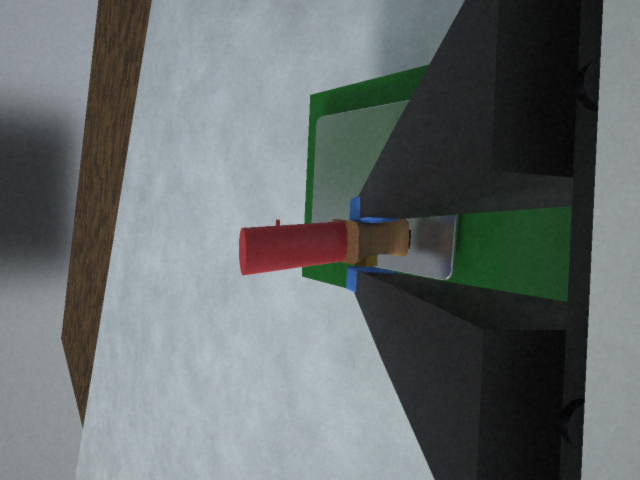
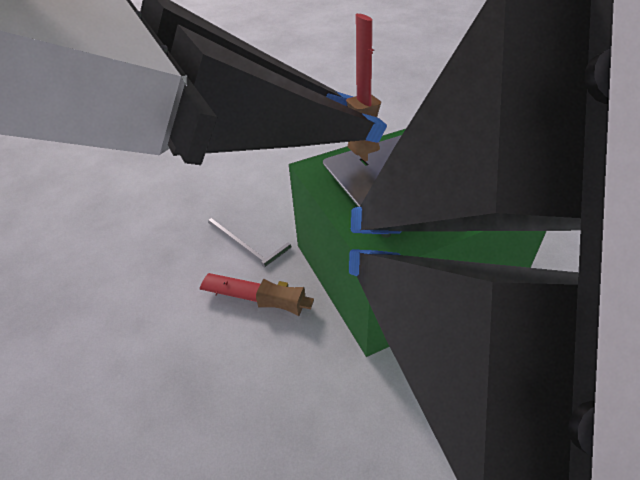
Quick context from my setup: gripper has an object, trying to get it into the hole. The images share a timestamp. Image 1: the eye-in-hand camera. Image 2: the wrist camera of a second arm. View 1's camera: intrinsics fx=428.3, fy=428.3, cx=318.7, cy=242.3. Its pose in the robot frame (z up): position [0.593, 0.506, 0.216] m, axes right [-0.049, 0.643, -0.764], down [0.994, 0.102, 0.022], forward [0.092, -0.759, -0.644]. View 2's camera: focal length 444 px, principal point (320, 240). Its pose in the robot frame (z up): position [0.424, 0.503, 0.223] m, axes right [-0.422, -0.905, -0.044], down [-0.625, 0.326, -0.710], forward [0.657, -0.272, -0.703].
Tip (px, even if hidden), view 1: (405, 234)
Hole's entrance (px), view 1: (408, 239)
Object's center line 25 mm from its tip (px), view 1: (360, 239)
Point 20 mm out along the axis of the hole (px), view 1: (374, 240)
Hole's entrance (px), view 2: (363, 161)
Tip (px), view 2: (363, 158)
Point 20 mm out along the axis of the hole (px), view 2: (364, 130)
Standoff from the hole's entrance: 4.1 mm
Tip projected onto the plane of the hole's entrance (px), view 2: (363, 164)
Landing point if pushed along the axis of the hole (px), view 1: (411, 234)
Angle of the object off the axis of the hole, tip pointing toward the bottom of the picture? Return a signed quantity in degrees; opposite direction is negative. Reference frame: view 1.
-3
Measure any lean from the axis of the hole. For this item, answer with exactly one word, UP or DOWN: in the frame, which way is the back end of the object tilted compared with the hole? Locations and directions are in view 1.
DOWN
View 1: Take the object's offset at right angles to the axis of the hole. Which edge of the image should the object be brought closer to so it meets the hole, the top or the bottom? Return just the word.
bottom
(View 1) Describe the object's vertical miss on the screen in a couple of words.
Too far up
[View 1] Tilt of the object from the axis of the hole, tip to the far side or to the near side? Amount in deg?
1 degree to the near side
